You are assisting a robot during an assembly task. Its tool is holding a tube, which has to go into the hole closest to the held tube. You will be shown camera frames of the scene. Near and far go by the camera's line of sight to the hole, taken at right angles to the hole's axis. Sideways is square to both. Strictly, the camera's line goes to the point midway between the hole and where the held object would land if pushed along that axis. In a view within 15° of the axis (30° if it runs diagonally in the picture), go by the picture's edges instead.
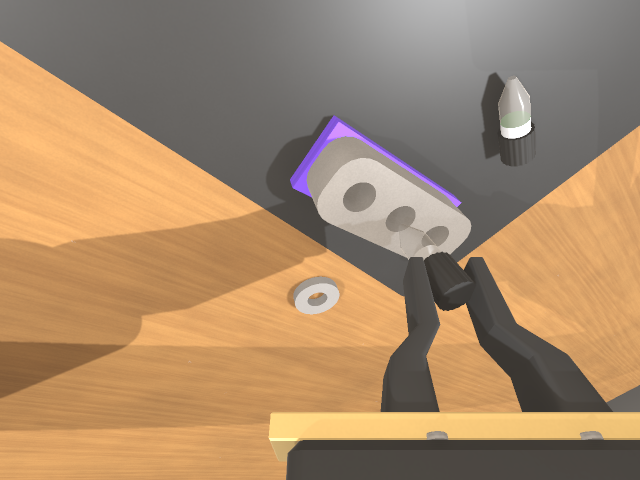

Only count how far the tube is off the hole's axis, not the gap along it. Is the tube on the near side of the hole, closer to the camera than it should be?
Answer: No

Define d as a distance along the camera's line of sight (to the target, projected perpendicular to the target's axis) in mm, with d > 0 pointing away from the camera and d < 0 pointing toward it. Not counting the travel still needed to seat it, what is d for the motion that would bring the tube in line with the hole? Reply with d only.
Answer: -2.2

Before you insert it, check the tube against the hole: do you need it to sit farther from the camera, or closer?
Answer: Closer

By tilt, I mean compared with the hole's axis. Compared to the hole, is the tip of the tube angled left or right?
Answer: Left.

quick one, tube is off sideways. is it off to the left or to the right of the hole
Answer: to the left
